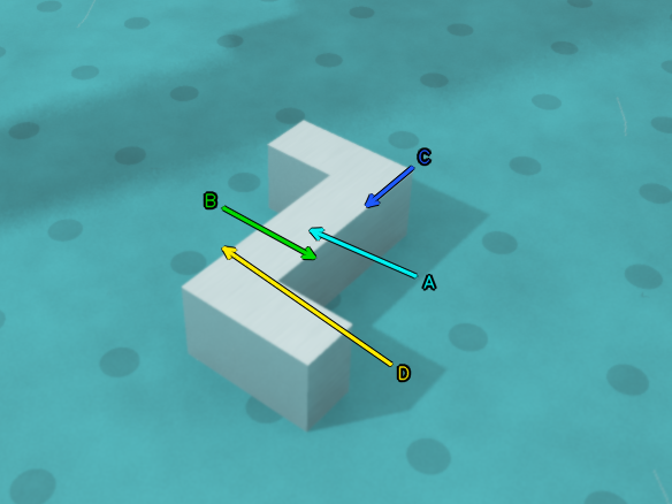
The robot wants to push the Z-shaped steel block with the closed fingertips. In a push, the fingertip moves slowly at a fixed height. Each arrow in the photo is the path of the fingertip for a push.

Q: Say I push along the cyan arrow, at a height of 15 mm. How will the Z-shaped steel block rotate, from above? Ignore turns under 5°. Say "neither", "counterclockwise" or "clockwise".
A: counterclockwise

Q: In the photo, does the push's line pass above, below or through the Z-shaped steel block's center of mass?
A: Above it

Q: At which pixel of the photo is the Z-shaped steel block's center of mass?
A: (305, 258)

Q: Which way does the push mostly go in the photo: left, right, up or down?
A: left

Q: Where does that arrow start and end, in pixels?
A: From (415, 276) to (311, 230)
